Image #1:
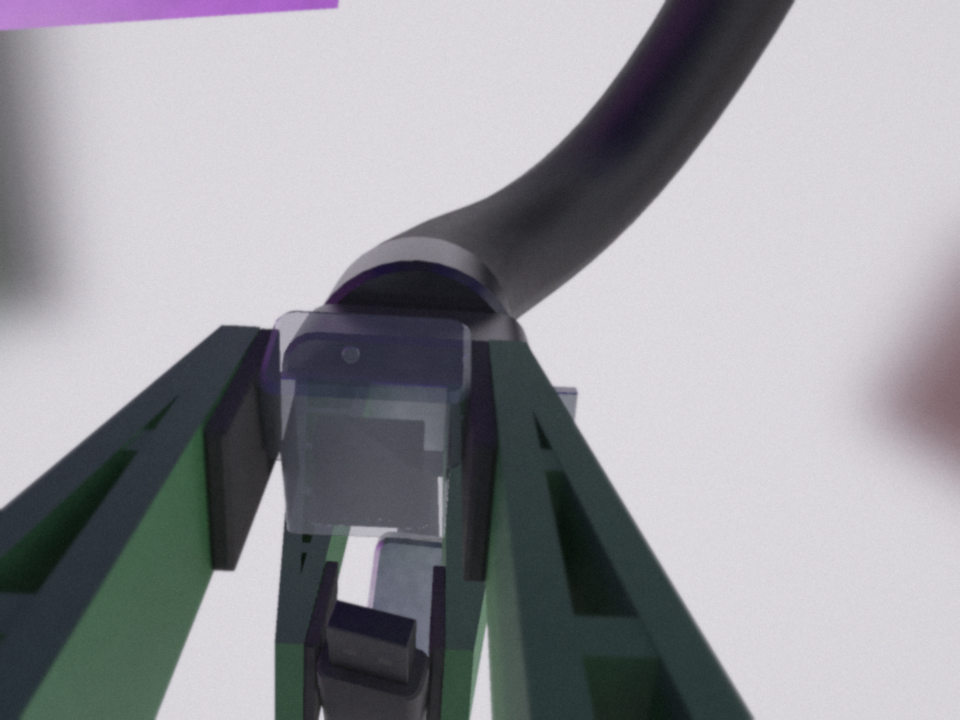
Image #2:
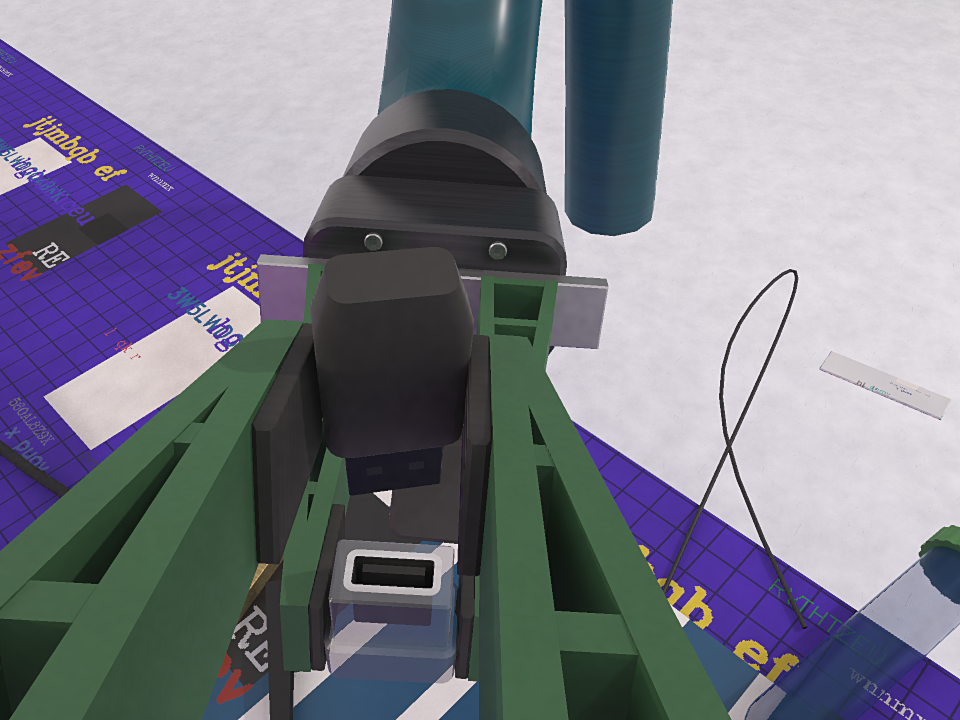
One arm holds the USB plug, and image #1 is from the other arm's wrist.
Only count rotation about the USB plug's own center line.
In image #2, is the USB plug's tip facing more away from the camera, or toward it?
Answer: away
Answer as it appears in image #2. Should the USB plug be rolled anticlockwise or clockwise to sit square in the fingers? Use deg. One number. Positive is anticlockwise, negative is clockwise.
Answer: -13
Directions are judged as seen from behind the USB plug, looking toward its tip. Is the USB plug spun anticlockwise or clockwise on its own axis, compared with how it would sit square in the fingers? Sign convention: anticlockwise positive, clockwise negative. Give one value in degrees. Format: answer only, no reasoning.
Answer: 13
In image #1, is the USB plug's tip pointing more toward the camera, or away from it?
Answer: toward
